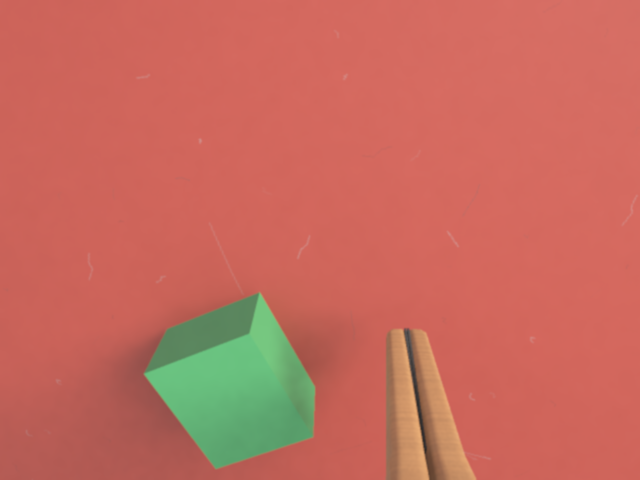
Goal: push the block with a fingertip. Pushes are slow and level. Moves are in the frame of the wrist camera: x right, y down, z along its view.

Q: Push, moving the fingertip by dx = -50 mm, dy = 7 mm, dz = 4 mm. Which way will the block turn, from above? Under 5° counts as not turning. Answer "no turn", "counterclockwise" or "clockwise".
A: counterclockwise

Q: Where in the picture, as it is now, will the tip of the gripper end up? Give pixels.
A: (228, 355)

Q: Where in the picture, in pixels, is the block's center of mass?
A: (237, 381)

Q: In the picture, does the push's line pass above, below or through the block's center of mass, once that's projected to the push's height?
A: Above it

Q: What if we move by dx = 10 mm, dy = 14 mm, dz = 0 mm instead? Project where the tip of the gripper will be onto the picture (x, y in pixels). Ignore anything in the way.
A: (443, 382)

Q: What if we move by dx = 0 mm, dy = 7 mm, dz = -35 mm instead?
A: (436, 400)
